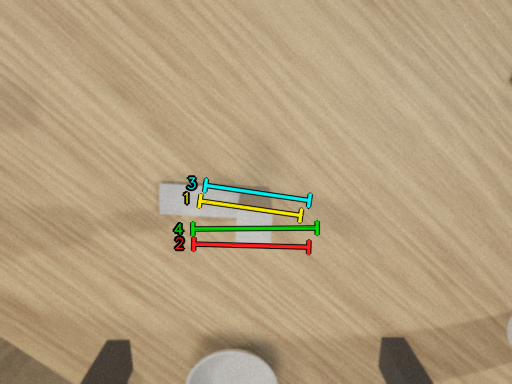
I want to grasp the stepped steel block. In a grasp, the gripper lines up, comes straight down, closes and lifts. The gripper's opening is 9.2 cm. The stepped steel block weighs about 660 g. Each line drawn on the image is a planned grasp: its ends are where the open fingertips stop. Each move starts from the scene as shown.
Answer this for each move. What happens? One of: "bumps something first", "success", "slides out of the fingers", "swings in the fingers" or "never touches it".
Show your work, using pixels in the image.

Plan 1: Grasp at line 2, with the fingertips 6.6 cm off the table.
Open fingertips: (193, 244) and (308, 247)
Way in: clear.
The fingers overlap it by 0.7 cm from their tips.
Width at the pads: 2.6 cm
Once gripped, the pads press on it head-on.
Weight: about 660 g
Center of mass: (236, 208), 2.1 cm horizontally from the middle of where it's gripped
The pads can hold that.
Answer: success

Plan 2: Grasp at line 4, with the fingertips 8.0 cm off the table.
Open fingertips: (192, 228) and (317, 227)
Way in: clear.
Between the pads: nothing. They close 0.8 cm short of it.
Answer: never touches it
